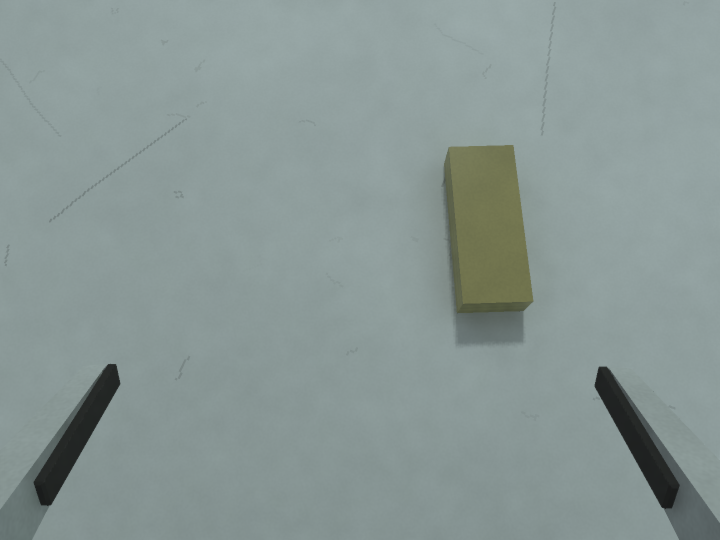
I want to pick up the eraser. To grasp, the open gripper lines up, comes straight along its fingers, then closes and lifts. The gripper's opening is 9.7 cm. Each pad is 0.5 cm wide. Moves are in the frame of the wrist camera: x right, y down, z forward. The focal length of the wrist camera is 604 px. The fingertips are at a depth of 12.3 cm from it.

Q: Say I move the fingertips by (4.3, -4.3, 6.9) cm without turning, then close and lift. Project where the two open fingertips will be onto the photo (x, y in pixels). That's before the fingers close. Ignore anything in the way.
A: (340, 200) and (646, 202)

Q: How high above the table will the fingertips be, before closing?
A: 1.0 cm

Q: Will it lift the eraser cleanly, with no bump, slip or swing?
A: Yes.
